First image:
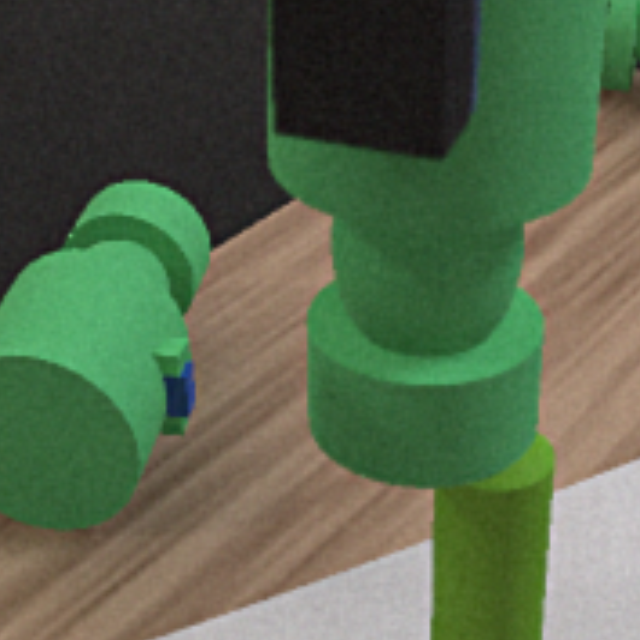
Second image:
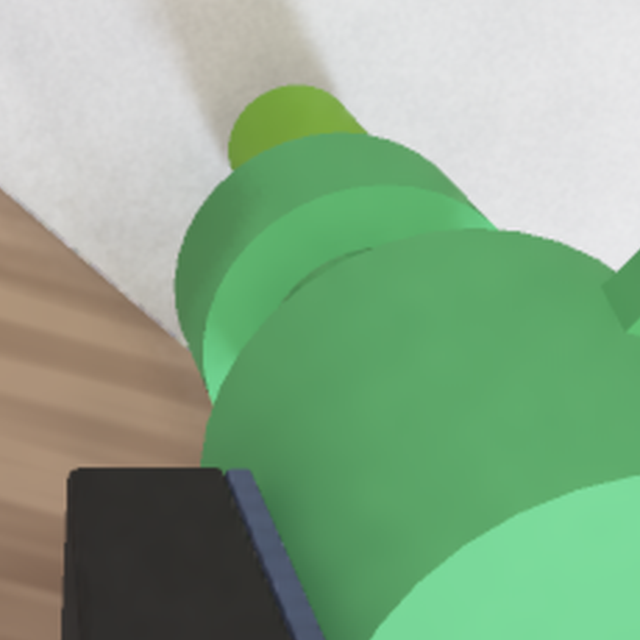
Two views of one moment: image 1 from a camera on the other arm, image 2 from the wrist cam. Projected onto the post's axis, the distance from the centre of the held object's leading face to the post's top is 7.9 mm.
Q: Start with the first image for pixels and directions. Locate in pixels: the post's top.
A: [495, 439]
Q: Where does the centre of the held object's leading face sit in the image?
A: [423, 420]
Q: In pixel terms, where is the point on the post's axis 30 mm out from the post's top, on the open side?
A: [508, 203]
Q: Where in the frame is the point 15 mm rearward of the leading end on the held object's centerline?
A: [426, 299]
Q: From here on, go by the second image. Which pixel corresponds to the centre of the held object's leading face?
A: [326, 277]
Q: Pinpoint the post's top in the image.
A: [412, 307]
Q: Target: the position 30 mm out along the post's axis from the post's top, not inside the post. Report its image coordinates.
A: [538, 475]
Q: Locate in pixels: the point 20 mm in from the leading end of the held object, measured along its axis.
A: [398, 386]
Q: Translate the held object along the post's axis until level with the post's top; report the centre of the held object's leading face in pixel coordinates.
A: [303, 242]
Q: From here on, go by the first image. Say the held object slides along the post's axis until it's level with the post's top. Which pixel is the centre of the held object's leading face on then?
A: [421, 479]
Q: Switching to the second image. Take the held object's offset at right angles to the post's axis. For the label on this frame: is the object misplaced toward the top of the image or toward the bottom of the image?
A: Top
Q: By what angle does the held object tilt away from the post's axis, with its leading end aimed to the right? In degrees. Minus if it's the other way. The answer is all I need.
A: 0.0
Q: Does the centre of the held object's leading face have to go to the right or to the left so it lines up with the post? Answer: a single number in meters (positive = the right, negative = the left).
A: 0.0096
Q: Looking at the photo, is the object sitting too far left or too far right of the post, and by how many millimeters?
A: Too far left, 9.6 mm
